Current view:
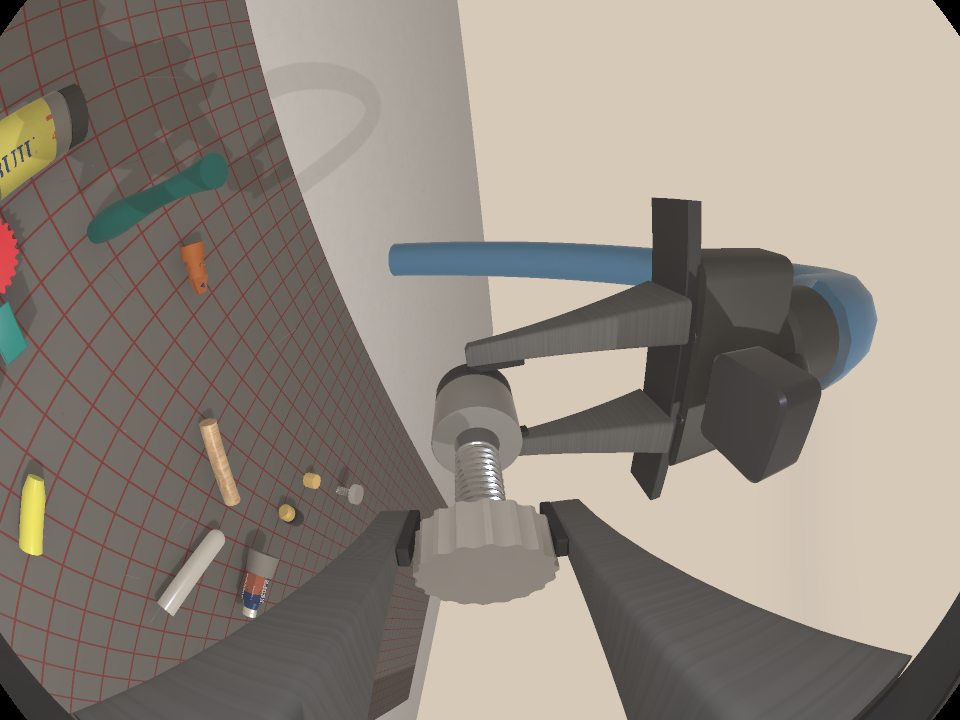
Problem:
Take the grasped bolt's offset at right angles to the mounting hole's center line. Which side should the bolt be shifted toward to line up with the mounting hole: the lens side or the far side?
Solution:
the far side
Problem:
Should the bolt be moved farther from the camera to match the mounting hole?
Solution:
Yes
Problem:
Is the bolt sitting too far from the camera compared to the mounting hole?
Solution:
No
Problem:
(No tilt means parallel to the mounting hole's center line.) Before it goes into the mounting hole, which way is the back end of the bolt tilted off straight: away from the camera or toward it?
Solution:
The back end is tilted 5° away from the camera.
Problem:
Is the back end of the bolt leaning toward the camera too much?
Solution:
No
